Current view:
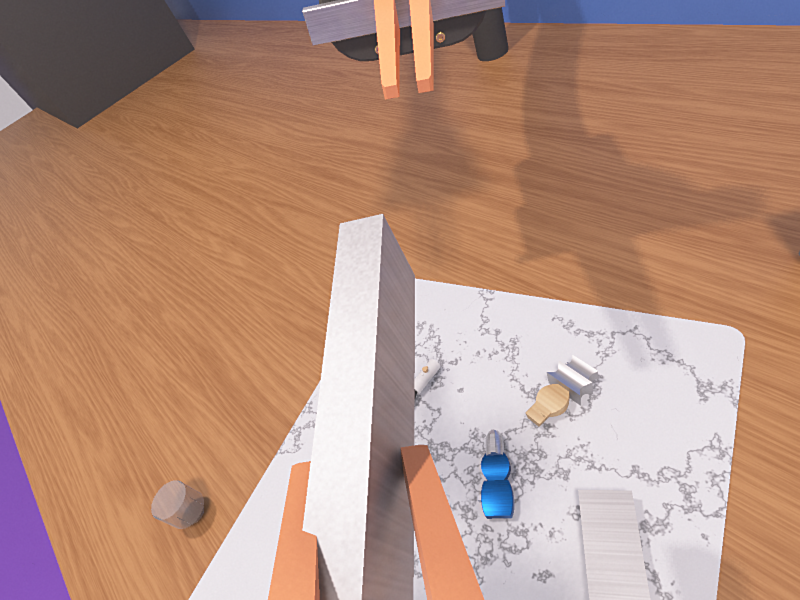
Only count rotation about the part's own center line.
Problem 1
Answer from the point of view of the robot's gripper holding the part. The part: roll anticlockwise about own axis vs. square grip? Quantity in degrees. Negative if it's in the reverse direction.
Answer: 19
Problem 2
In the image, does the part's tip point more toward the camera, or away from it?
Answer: Away
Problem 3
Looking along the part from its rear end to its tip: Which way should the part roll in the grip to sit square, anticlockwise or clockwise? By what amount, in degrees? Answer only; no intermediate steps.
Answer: Clockwise, 19 degrees
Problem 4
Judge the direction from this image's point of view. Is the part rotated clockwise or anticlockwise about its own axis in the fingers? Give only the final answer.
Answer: Anticlockwise
